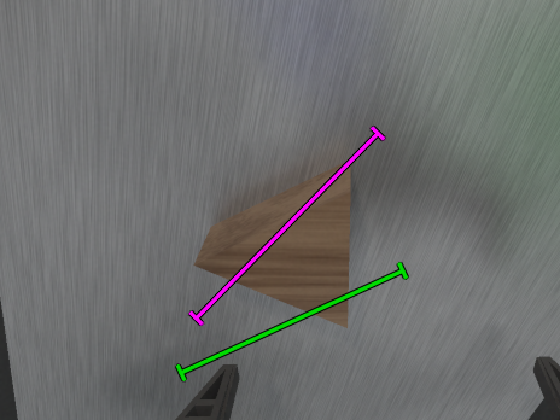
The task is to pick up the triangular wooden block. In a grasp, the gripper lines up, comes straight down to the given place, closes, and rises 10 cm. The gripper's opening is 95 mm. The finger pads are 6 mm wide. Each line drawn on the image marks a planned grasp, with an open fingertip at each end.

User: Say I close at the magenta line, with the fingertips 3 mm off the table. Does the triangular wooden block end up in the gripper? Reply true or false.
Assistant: true
